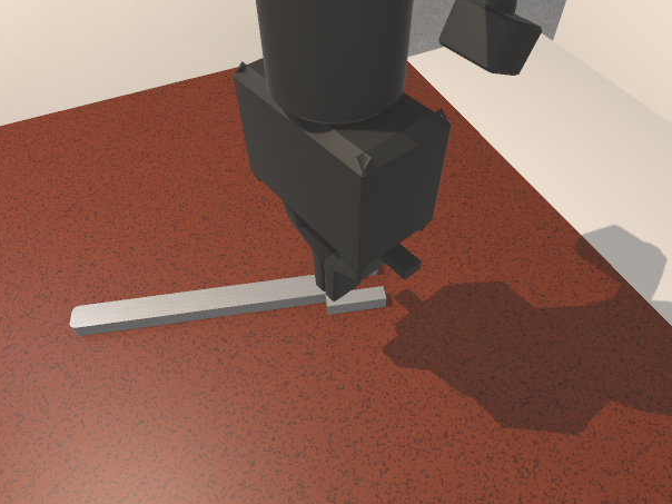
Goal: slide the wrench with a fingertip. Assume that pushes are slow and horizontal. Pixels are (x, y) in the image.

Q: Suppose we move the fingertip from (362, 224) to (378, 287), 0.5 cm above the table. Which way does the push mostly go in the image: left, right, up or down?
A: down

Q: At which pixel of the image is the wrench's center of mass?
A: (244, 298)

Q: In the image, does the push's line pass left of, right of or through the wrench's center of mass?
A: Right of it

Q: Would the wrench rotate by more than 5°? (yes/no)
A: yes
